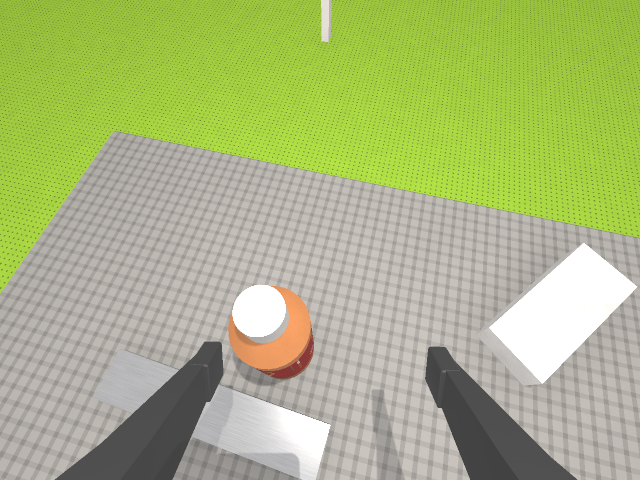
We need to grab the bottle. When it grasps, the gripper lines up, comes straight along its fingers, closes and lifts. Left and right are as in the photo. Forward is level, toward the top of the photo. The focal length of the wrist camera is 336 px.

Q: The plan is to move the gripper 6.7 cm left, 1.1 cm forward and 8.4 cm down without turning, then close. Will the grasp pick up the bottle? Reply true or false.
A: false

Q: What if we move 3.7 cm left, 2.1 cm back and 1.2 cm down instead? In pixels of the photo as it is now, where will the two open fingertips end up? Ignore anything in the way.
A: (136, 414) and (335, 420)

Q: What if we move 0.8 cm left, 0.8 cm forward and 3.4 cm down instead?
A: (227, 350) and (390, 354)

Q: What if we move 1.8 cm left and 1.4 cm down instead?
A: (191, 362) and (377, 366)

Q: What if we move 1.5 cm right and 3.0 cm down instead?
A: (269, 365) and (439, 370)

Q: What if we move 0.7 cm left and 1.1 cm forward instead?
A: (209, 330) and (405, 335)

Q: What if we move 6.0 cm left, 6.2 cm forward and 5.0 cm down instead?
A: (162, 265) and (294, 267)

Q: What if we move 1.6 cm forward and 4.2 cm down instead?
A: (247, 336) and (401, 339)

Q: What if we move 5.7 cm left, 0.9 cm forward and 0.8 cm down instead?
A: (103, 338) and (289, 343)
